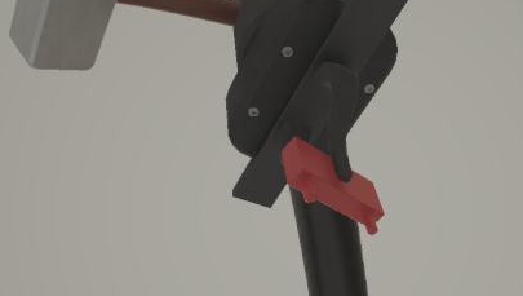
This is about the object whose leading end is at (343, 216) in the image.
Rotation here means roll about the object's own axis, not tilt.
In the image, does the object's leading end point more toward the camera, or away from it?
Toward
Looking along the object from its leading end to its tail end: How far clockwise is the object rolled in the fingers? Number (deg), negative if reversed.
11
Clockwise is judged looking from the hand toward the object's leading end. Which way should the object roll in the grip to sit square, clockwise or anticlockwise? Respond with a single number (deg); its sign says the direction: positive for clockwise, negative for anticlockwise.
11
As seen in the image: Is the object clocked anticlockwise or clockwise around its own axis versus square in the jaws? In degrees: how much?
Clockwise, 11°
